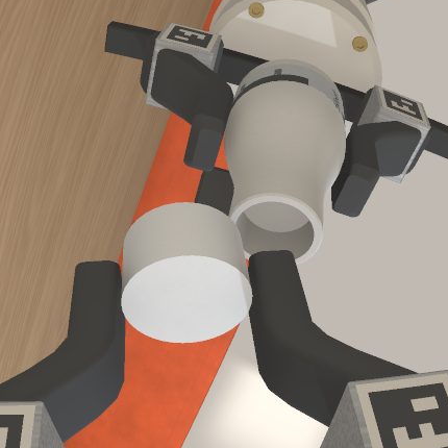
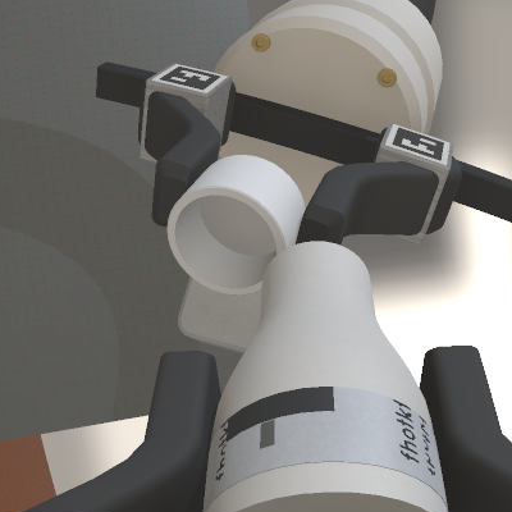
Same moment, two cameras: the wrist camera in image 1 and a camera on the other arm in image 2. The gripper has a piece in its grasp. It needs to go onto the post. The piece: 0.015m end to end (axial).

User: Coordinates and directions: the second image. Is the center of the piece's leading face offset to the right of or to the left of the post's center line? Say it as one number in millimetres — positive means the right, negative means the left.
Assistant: -18
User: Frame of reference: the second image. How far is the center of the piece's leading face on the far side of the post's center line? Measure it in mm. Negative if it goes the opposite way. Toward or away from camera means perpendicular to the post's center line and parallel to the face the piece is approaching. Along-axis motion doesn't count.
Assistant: -4
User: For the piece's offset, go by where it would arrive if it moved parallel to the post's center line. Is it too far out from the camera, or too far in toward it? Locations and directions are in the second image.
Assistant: Too far in toward the camera, 4 mm.
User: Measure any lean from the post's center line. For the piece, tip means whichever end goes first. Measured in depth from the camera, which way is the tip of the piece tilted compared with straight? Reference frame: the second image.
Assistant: Toward the camera
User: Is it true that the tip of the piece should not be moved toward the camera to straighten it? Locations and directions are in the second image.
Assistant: Yes
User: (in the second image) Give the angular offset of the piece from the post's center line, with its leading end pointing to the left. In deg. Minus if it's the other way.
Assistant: 15
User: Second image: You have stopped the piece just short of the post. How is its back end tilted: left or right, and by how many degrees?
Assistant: Right, 15°
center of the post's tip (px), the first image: (274, 233)
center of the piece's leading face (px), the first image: (182, 248)
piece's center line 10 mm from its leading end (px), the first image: (185, 284)
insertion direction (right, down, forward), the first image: [0.23, -0.71, 0.67]
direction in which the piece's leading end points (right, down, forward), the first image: [-0.04, -0.72, 0.69]
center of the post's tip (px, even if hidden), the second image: (316, 284)
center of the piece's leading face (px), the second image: (224, 243)
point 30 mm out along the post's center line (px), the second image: (312, 202)
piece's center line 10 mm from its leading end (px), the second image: (241, 218)
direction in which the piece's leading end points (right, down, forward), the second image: [-0.25, 0.63, -0.73]
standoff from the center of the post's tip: 6 mm
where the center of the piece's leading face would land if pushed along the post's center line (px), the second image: (221, 262)
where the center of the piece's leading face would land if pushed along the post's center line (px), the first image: (188, 228)
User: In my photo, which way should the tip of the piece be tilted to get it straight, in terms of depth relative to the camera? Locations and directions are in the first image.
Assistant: Toward the camera
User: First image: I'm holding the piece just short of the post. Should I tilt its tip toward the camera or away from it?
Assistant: Toward the camera.
